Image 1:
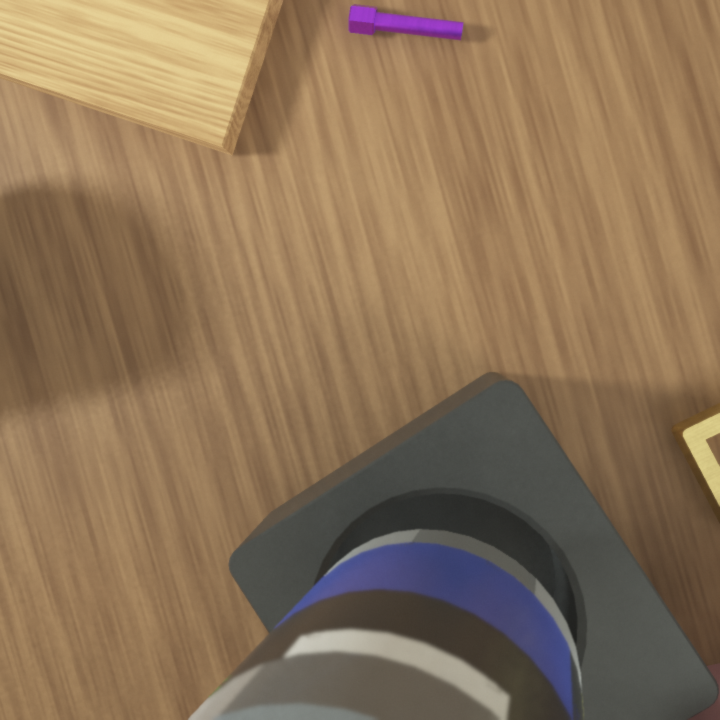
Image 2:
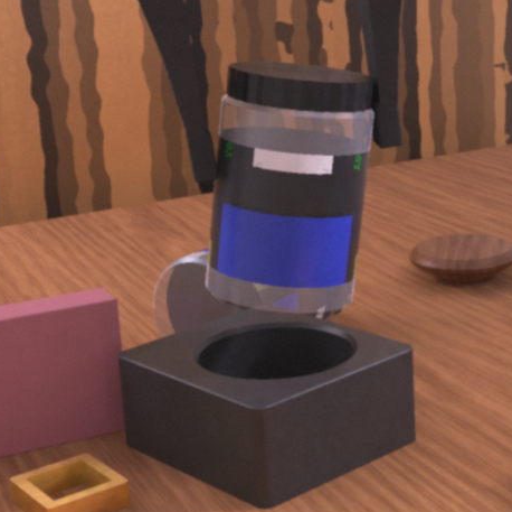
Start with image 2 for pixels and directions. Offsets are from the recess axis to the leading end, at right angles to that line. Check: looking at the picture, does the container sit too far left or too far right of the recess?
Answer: Too far right

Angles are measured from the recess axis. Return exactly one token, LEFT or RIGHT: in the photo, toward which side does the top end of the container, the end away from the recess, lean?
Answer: RIGHT

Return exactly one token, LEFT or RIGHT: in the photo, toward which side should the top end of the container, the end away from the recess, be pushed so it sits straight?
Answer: LEFT

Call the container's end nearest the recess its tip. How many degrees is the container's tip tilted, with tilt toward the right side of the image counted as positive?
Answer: -9°
